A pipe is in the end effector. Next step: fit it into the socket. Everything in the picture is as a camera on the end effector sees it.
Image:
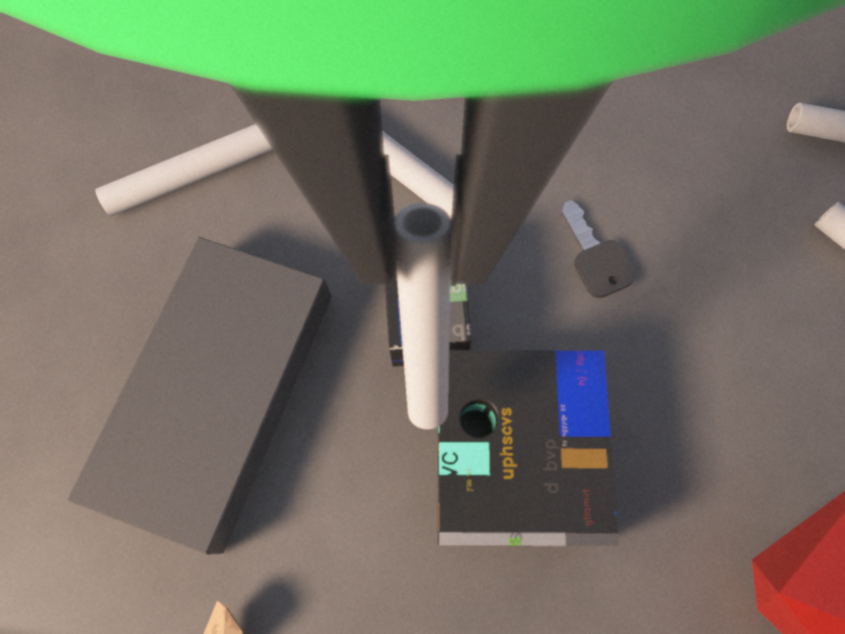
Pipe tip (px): x=428, y=411
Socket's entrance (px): x=479, y=418
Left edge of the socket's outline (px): x=460, y=418
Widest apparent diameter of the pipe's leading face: 39 px
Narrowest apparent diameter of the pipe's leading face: 35 px
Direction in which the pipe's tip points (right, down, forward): [0.02, 0.58, 0.81]
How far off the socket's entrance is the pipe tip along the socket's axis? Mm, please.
Hard to tell when looking along the axis: roughly 0 to 23 mm. A side view would help.
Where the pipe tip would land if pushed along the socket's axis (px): x=427, y=422
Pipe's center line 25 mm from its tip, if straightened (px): x=428, y=394
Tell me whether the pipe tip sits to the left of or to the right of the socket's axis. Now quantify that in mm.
17.5 mm left
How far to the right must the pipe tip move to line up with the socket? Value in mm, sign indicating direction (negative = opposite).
17.5
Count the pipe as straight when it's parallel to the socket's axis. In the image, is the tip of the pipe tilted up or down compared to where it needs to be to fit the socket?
down
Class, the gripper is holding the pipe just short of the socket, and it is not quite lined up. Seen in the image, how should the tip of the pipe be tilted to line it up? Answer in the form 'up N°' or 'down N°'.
up 18°
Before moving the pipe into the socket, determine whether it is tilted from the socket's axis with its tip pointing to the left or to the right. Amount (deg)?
1 degree right
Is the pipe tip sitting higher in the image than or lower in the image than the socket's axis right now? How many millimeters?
1.4 mm lower
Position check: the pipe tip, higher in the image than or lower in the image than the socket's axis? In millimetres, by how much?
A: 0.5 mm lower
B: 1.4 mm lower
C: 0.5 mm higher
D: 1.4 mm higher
B
